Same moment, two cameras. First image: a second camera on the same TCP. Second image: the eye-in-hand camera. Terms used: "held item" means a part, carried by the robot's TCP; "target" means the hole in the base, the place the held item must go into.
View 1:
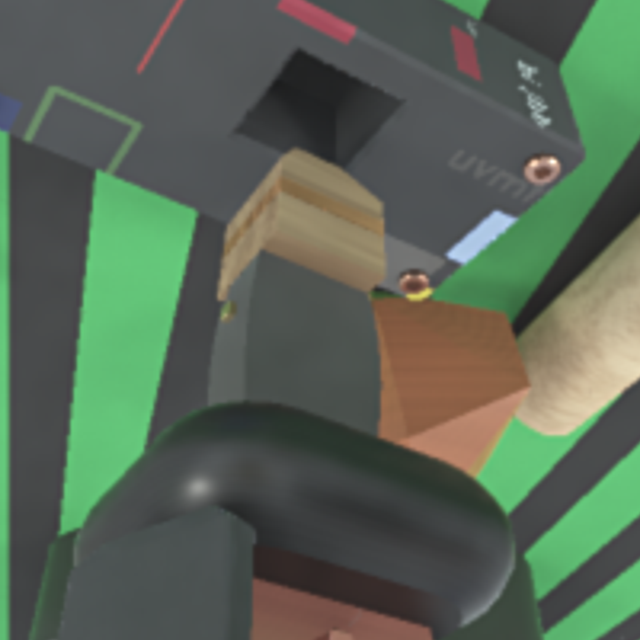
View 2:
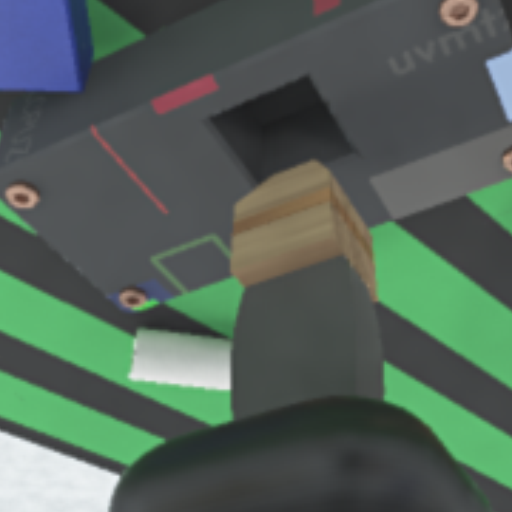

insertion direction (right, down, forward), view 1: [0.03, -0.70, 0.71]
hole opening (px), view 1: (318, 121)
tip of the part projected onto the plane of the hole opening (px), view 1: (305, 146)
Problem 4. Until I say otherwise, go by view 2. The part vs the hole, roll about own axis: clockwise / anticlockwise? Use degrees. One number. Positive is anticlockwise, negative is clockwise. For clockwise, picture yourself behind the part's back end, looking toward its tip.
0.6
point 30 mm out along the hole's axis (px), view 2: (287, 287)
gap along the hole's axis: 6.0 mm
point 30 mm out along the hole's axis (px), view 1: (317, 288)
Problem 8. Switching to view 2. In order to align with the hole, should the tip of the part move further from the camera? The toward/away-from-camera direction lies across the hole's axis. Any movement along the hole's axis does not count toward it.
no
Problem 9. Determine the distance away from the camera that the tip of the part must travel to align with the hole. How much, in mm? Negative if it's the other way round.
-4.1
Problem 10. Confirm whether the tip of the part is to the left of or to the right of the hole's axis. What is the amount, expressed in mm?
3.0 mm right
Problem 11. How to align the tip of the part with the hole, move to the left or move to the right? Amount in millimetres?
3.0 mm left
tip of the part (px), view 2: (304, 182)
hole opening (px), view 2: (283, 138)
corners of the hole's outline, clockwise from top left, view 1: (297, 52), (404, 106), (336, 181), (235, 135)
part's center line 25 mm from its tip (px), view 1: (298, 316)
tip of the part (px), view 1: (305, 174)
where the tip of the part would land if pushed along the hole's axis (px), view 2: (302, 157)
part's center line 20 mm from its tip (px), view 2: (305, 283)
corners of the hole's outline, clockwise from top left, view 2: (207, 121), (308, 78), (355, 155), (261, 192)
